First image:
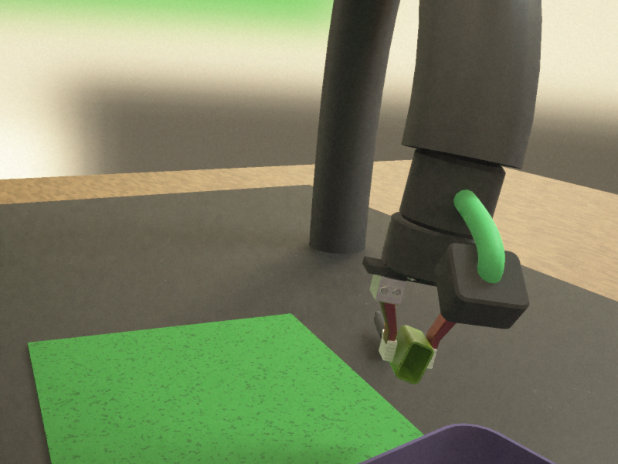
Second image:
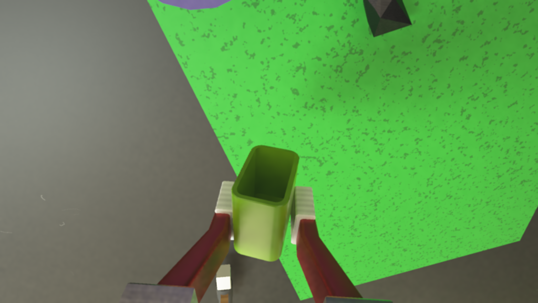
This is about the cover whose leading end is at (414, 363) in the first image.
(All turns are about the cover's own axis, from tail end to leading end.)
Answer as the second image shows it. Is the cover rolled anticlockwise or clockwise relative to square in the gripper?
Clockwise
